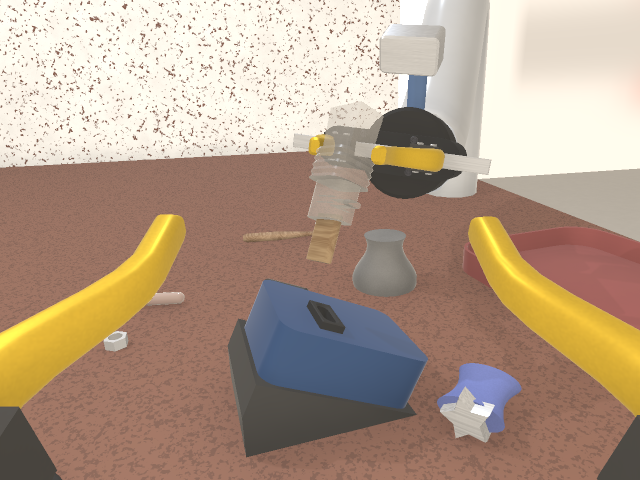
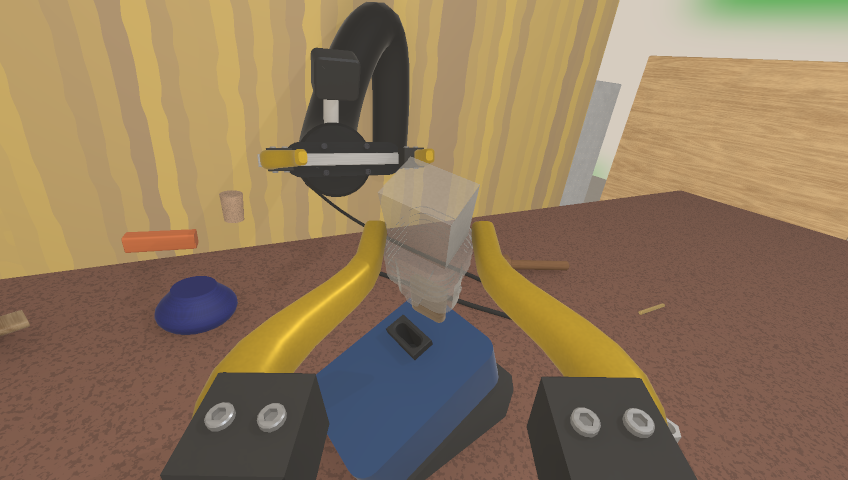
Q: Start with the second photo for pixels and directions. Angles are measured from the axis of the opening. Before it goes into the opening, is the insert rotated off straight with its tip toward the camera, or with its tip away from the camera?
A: It's rotated with its tip away from the camera.
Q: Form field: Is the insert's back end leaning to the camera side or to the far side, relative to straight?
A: The back end leans 16.0° to the camera side.
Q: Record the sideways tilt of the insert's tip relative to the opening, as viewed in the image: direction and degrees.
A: Left, 7.5°
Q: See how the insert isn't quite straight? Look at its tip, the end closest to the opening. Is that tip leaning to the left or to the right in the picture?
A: Left
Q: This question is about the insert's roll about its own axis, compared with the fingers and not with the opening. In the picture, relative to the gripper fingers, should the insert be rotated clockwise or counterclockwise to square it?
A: It should be rotated counterclockwise.
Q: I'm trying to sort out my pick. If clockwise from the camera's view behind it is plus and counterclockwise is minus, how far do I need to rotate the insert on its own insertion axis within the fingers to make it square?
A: -30.2°
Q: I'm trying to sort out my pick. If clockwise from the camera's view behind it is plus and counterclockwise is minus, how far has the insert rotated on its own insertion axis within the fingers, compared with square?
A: 30.2°
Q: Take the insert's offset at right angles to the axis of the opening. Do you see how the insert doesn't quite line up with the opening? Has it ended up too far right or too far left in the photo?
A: It's ended up too far right.
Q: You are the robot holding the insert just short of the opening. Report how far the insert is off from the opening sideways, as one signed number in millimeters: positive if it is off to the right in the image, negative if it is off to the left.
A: +13 mm
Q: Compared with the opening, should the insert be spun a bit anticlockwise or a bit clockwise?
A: clockwise
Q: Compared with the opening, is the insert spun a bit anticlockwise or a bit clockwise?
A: anticlockwise
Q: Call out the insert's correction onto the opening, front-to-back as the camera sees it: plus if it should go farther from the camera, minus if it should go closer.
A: +8 mm
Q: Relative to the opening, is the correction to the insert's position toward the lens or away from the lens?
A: Away from the lens
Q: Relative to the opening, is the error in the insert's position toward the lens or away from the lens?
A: Toward the lens
